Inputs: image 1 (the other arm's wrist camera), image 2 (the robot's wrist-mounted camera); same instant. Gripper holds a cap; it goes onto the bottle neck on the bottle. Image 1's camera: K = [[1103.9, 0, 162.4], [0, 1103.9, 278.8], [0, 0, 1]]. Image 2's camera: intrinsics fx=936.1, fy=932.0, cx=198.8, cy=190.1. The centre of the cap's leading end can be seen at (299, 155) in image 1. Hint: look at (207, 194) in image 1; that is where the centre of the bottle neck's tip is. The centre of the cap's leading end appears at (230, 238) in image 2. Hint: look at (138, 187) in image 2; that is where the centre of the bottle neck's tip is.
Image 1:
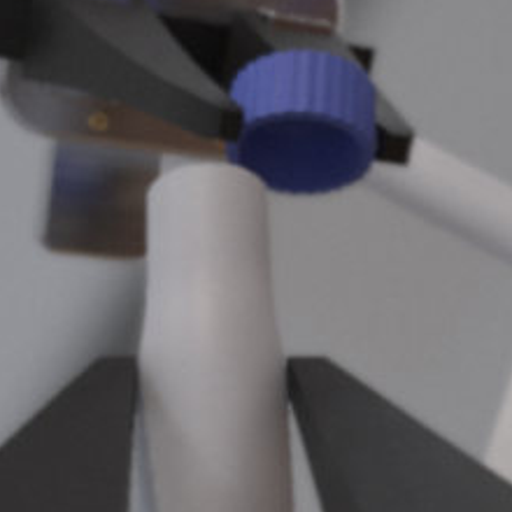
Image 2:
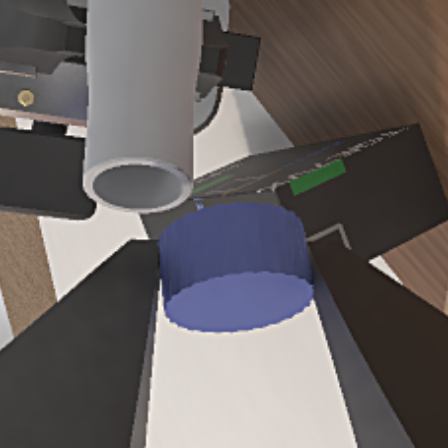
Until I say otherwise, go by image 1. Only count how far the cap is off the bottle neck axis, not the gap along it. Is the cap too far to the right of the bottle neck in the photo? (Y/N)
Y
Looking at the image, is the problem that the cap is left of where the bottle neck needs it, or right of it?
It's right of it.
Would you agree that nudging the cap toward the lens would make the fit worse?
No
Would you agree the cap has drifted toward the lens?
No
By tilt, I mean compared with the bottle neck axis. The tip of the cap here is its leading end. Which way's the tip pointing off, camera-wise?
Toward the camera.
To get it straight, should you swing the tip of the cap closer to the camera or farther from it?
farther
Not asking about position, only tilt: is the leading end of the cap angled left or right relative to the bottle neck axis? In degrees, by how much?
left, 6°
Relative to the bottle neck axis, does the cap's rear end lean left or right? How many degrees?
right, 6°
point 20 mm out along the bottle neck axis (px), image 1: (205, 88)
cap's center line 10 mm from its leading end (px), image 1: (302, 105)
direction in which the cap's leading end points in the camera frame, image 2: [-0.11, -0.86, 0.49]
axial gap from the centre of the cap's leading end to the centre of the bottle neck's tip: 9.1 mm
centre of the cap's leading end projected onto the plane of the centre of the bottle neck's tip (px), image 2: (229, 190)
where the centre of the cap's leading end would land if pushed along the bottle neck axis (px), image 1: (302, 204)
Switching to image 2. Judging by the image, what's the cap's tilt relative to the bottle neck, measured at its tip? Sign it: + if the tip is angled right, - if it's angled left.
-6°
